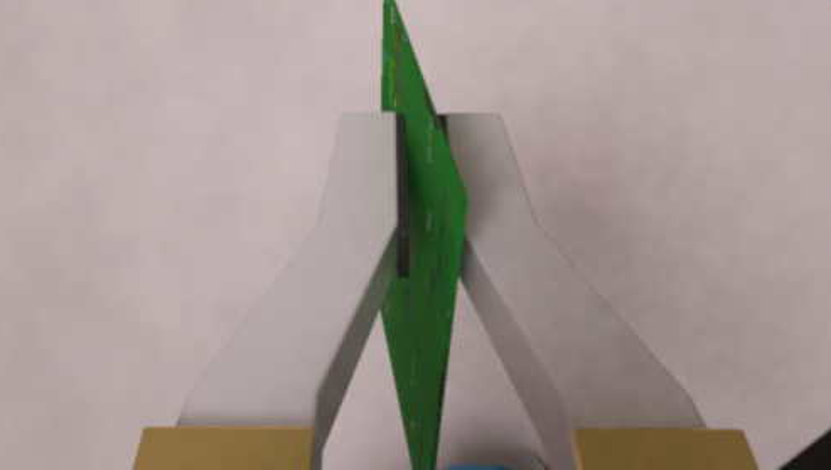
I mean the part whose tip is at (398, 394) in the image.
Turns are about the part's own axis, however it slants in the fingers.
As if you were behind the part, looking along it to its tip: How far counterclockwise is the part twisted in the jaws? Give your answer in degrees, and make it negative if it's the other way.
+10.0
